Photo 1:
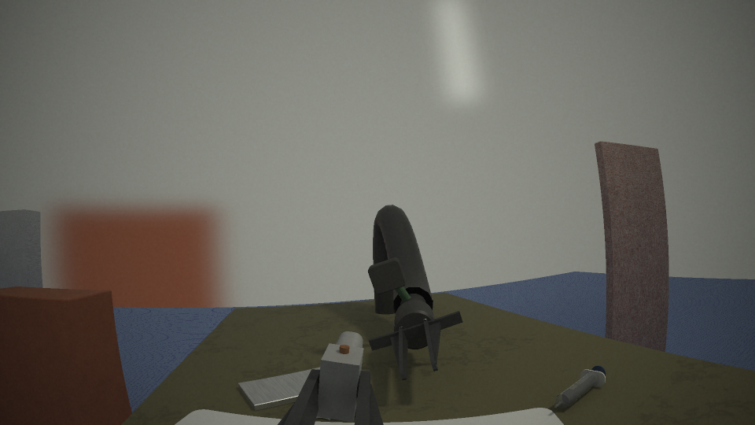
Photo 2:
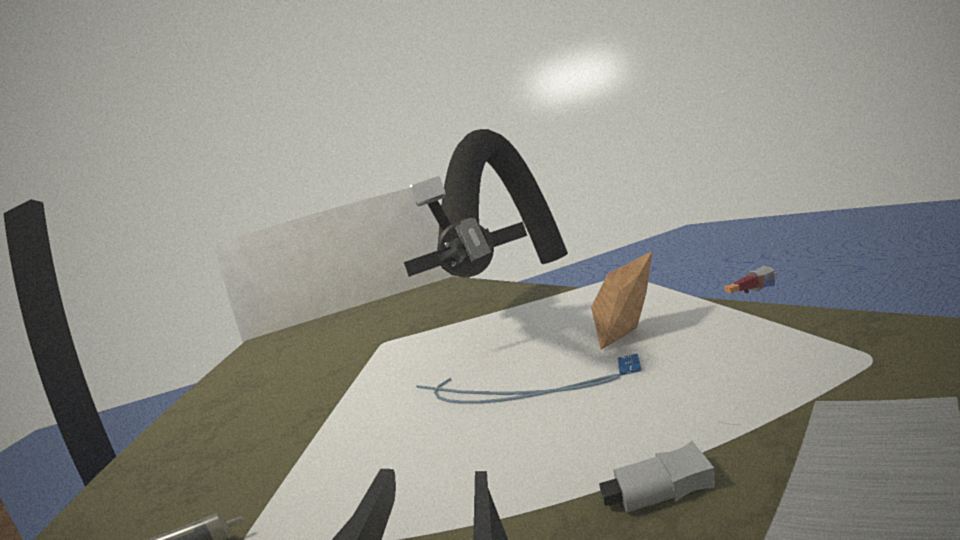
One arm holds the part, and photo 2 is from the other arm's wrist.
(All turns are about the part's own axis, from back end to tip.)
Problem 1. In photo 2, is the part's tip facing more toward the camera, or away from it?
Toward
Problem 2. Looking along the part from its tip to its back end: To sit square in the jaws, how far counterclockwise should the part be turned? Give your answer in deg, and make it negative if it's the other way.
-7
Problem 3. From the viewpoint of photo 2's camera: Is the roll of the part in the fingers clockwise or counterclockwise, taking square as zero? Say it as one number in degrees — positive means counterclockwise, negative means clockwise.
7
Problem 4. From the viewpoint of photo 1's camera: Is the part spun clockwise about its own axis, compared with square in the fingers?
Yes
